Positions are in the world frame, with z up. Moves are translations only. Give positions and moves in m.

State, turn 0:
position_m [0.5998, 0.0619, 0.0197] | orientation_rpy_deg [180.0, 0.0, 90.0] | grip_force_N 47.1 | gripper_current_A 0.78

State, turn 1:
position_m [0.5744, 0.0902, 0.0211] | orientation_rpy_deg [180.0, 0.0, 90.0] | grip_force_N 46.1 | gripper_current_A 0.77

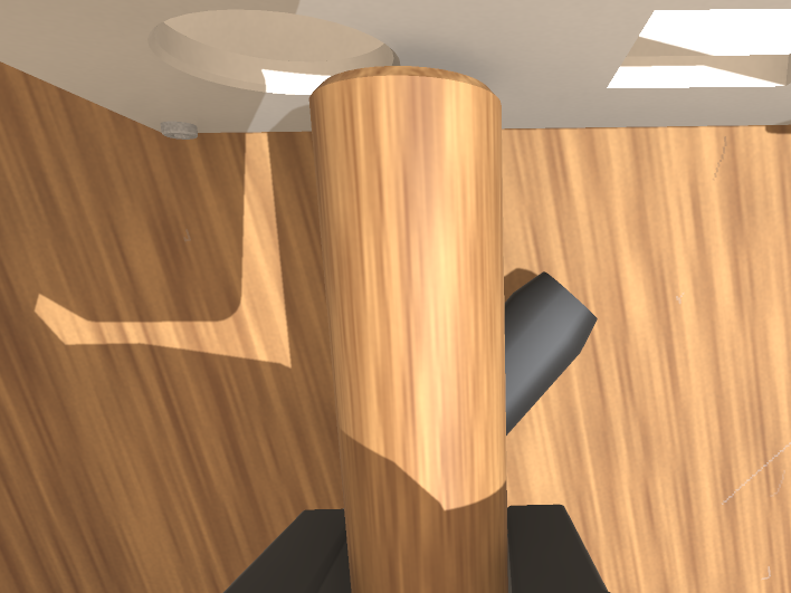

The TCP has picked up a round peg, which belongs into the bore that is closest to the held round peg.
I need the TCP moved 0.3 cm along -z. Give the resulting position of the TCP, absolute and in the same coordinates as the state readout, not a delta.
[0.5744, 0.0902, 0.0181]
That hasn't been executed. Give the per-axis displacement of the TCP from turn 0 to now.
[-0.0254, 0.0283, 0.0014]
